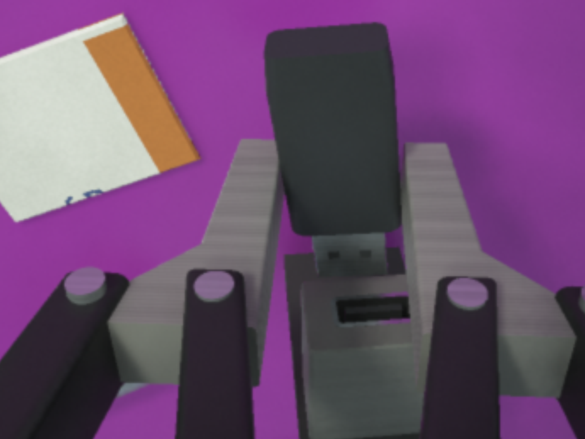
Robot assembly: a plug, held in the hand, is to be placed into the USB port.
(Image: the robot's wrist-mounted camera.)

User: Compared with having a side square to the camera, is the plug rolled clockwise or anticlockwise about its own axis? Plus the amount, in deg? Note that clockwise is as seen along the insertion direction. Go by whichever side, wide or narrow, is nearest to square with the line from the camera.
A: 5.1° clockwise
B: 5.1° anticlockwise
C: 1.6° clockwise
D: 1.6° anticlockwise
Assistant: A

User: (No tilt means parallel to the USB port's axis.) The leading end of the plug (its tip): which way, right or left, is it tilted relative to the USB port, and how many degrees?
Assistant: Right, 5.7°

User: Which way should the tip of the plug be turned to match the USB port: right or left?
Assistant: Left

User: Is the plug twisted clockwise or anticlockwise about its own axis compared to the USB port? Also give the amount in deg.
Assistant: 8.0° clockwise

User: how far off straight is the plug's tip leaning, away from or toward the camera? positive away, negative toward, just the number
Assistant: +6.2°

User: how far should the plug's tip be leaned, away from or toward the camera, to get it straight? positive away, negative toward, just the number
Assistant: -6.2°

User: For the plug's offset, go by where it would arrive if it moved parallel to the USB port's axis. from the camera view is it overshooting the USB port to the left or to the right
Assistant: to the left

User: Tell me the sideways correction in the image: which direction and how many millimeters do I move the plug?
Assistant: Right, 4.1 mm

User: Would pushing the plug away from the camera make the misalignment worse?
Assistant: Yes

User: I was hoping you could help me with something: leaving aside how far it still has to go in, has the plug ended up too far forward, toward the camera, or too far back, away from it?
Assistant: back
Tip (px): [352, 266]
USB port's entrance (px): [374, 309]
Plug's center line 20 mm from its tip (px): [342, 182]
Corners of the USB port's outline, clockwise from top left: [335, 300], [408, 295], [415, 318], [339, 323]
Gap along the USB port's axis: 3.3 mm
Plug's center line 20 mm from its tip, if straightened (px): [355, 173]
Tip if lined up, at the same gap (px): [375, 295]
